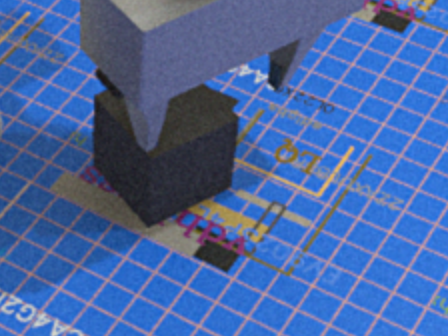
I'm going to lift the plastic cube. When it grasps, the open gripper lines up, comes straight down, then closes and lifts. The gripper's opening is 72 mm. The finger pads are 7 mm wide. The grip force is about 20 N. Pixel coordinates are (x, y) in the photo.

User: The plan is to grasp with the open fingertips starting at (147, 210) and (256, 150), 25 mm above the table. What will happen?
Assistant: It's held firmly, and lifts cleanly.
